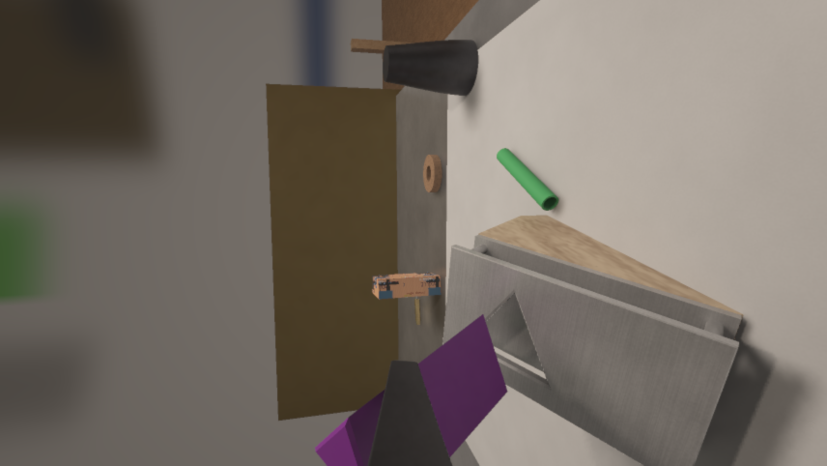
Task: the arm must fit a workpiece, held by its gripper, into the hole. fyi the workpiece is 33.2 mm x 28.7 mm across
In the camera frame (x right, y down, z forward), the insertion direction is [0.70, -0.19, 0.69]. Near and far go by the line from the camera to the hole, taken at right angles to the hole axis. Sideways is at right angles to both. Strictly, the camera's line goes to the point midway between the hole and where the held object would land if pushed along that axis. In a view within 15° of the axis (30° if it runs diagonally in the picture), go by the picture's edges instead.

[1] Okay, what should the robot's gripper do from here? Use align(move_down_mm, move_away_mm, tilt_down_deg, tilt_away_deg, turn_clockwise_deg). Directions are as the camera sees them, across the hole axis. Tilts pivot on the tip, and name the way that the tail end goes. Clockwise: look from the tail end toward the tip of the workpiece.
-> align(4.6, -2.7, -1, -1, -4)
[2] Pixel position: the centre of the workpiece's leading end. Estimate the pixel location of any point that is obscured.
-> (477, 349)
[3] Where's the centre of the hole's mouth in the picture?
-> (506, 340)
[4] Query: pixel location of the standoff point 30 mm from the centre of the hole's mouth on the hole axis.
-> (469, 373)
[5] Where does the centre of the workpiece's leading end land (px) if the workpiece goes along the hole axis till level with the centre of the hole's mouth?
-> (495, 334)
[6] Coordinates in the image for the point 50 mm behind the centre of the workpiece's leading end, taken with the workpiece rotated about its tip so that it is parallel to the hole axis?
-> (397, 416)
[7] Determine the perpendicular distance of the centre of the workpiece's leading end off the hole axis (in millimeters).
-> 5 mm
